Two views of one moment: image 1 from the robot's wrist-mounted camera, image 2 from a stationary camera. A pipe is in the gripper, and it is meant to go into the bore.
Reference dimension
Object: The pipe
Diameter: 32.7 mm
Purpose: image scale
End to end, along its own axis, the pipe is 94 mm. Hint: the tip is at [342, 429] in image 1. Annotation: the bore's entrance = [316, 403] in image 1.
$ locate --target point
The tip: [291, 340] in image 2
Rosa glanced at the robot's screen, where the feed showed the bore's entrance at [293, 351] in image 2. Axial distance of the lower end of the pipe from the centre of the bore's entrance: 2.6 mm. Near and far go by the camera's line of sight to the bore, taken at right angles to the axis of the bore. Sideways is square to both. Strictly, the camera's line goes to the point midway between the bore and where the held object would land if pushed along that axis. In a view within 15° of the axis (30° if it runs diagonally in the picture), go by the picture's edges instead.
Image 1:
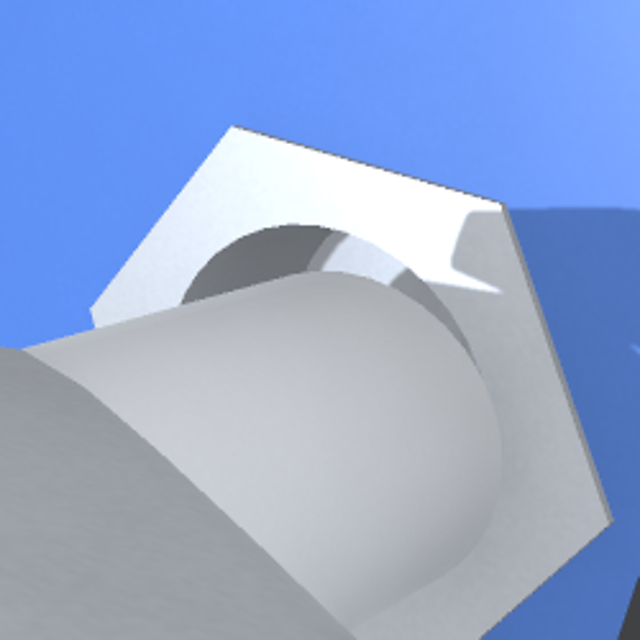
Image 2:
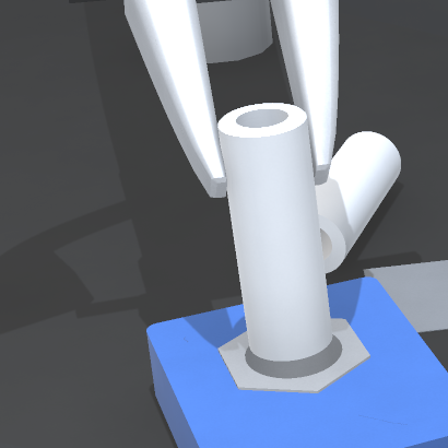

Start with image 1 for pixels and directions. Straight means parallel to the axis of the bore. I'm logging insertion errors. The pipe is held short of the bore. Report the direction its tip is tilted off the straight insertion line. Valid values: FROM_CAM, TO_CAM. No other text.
FROM_CAM
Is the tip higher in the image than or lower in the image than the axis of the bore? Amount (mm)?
Lower, 3.4 mm
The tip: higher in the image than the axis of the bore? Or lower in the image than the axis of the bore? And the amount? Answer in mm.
Lower, 3.4 mm
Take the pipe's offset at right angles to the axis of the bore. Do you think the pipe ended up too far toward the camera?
Yes
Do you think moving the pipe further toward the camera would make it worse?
Yes
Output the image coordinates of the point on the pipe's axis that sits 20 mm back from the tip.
[240, 472]
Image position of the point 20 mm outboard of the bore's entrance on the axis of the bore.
[206, 443]
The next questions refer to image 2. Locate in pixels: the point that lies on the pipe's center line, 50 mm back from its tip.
[276, 225]
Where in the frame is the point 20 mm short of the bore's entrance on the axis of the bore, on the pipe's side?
[289, 307]
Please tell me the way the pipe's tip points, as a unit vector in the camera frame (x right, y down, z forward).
[0.05, 0.91, 0.42]
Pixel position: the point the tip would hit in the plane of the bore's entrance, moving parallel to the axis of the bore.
[291, 345]
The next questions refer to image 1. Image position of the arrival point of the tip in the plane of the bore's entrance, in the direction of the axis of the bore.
[356, 424]
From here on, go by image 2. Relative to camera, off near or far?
Far
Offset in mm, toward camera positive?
-4.7 mm
